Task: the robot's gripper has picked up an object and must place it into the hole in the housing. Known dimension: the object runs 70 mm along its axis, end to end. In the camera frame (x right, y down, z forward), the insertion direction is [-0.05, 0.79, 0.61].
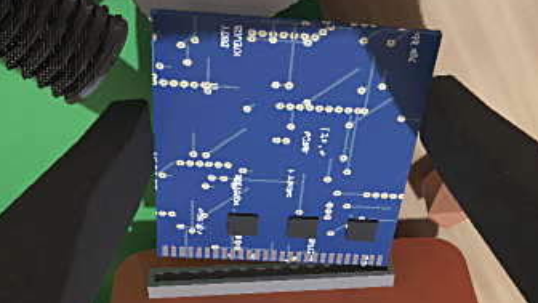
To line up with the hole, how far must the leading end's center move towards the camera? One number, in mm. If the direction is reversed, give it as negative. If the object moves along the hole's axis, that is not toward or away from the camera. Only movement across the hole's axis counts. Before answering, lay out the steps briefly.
Leading end at (273, 259), hole at (272, 271)
Gap along the axis ≈ 2.5 mm
Pushed straight in, it lands at (273, 265)
Its miss has a component of 6.0 px farther from the camera
Scale that way ≈ 3.26 px/mm
Offset = 6.0 / 3.26 = 1.8 mm
Answer: 1.8
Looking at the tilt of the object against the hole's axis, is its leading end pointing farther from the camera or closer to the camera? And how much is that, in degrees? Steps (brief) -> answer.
Leading end at (273, 259)
50 mm back along its center line: (291, 100)
If it were straight, that would be at (273, 101)
The difference has a component of 1.3 px farther from the camera
At about 3.08 px/mm, that's 1.3 / 3.08 = 0.4 mm
Its back end leans asin(0.4 / 50) = 0° that way
Answer: 0°
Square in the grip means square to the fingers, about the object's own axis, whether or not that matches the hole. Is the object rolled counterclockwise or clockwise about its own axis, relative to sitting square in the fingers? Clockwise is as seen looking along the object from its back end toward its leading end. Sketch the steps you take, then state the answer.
Across its leading end, its midline runs from (161, 254) to (382, 263)
Square in the fingers, that would run from (160, 259) to (381, 259)
So it's rolled about 3° clockwise
Answer: clockwise
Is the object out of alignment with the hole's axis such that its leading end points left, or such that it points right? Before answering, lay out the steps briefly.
Leading end at (273, 259)
50 mm back along its center line: (291, 100)
If it were straight, that would be at (273, 101)
The difference has a component of 17.6 px right
At about 4.86 px/mm, that's 17.6 / 4.86 = 3.6 mm
Its back end leans asin(3.6 / 50) = 4° that way, so its leading end points left
Answer: left
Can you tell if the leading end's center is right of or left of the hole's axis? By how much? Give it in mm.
right, 0.2 mm
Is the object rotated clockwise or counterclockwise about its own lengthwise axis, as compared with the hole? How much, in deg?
clockwise, 3°
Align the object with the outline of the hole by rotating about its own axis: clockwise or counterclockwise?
counterclockwise
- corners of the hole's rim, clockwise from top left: (155, 273), (386, 261), (388, 270), (154, 282)
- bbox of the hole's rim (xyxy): [154, 261, 388, 282]
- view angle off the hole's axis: 38°
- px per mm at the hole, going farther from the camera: 3.3
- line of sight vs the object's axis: 40°
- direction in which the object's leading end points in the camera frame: [-0.12, 0.79, 0.60]
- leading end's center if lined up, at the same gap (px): (272, 265)
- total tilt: 4°
